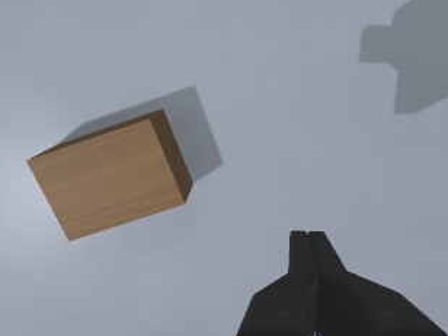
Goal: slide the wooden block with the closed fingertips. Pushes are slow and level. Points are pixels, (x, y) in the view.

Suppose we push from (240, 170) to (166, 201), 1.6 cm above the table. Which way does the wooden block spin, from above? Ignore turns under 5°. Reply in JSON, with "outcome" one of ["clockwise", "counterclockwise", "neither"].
{"outcome": "clockwise"}
